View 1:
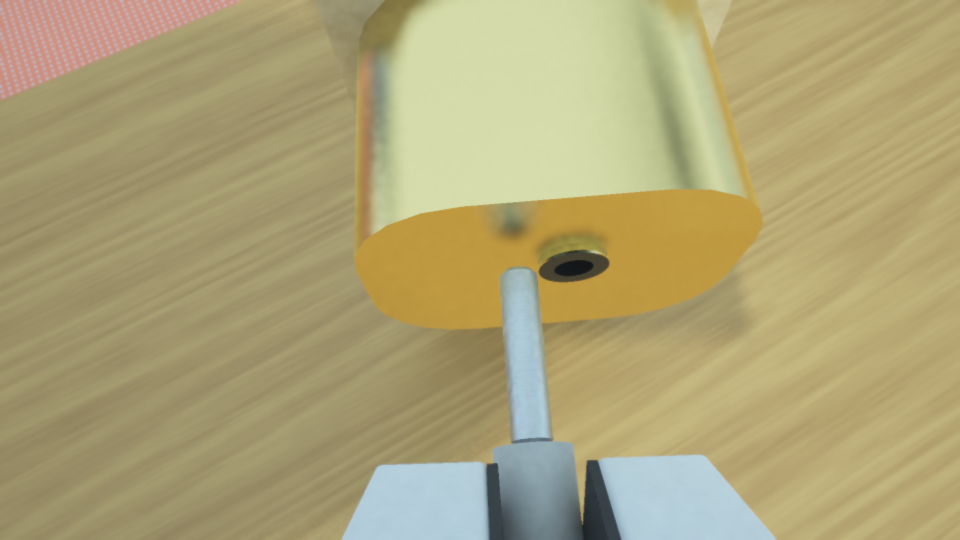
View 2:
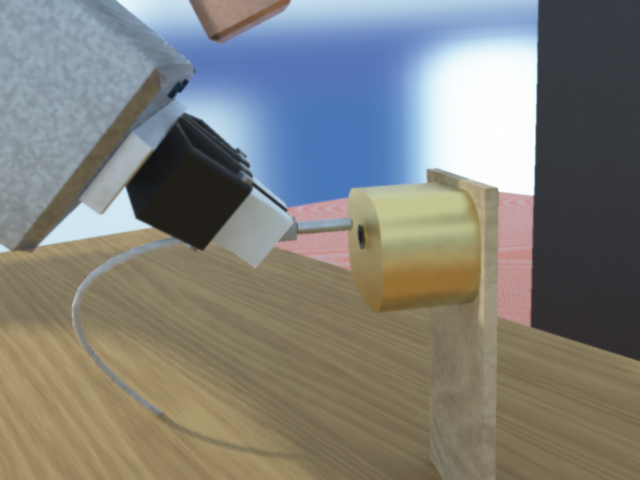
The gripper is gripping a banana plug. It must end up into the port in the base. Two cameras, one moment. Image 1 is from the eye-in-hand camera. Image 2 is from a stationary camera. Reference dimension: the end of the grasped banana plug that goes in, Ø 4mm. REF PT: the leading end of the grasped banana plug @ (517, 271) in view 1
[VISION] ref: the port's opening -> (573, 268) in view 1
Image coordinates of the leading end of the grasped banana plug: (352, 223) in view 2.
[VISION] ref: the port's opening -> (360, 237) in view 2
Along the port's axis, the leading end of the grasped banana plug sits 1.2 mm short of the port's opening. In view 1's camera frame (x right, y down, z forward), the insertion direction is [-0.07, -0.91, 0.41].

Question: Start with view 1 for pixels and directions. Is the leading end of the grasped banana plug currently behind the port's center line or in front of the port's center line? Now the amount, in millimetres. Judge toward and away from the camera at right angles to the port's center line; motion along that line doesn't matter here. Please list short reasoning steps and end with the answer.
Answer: View 1: tip at (517, 271), port at (573, 268)
View 2: tip at (352, 223), port at (360, 237)
Let g be the gap along the axis, d the offset away from view 1's camera, and s the offset to the right in view 1
s ≈ -6.0 mm
In view 1 it looks -0.5 mm out along the axis: 0.92 g + 0.39 d + 0.02 s = -0.5
In view 2 it looks -4.4 mm across the axis (down is positive): 0.99 d + 0.12 s = -4.4
Solving: g = 1.2 mm, d = -3.7 mm
Final answer: In front, 3.7 mm
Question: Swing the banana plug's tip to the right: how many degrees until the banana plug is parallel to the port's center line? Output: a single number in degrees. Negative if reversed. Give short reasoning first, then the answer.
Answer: Tip at (517, 271)
20 mm back along its center line: (534, 470)
If it were straight, that would be at (538, 469)
The difference has a component of 4.2 px to the left
At about 10.88 px/mm, that's 4.2 / 10.88 = 0.4 mm
Its back end leans asin(0.4 / 20) = 1° that way, so its tip points to the right
Final answer: -1
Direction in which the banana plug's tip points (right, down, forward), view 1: [-0.05, -0.91, 0.41]
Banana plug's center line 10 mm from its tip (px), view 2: (320, 226)
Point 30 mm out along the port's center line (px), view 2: (263, 245)
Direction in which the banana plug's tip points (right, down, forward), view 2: [0.99, -0.08, 0.14]
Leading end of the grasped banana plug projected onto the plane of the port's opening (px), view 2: (355, 223)
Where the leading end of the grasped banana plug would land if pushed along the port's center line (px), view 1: (516, 261)
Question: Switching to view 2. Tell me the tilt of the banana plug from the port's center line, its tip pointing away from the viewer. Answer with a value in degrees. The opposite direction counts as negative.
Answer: -1
